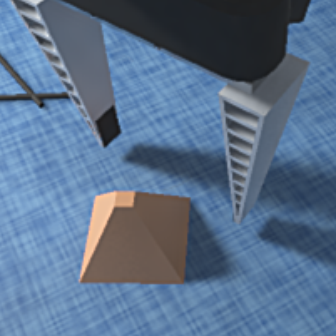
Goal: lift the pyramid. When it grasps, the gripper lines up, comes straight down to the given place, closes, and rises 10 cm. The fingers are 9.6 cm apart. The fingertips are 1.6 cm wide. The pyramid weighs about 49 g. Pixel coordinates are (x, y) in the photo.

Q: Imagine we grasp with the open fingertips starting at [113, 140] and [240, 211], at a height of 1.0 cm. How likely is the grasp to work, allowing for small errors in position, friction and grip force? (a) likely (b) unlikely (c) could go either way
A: b
